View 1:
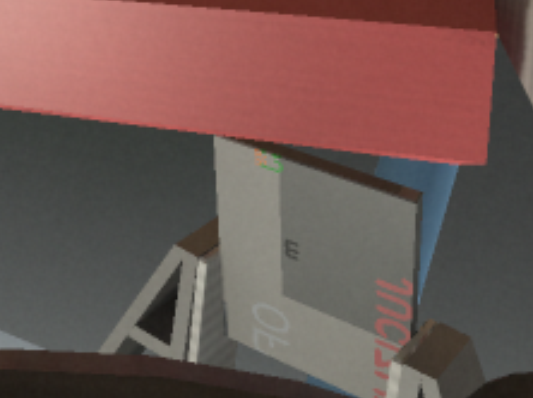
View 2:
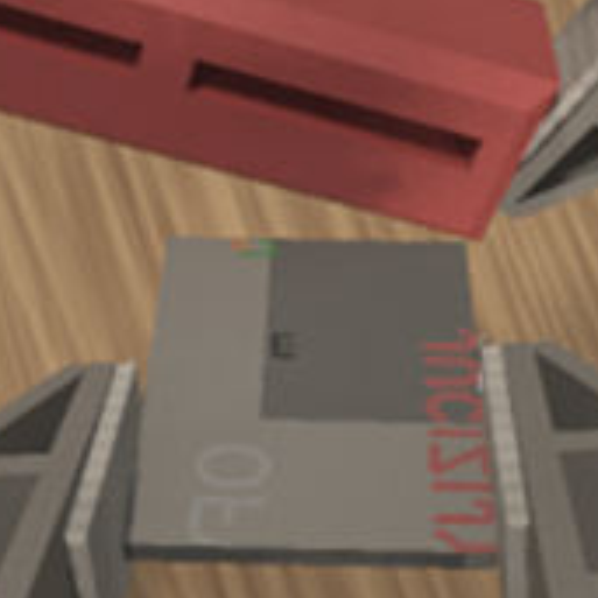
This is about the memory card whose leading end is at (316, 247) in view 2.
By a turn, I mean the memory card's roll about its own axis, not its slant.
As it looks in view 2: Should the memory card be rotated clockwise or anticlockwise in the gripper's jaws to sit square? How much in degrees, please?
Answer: Anticlockwise, 5°
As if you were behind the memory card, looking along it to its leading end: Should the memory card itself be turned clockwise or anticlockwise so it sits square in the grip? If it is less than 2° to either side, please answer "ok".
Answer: Anticlockwise
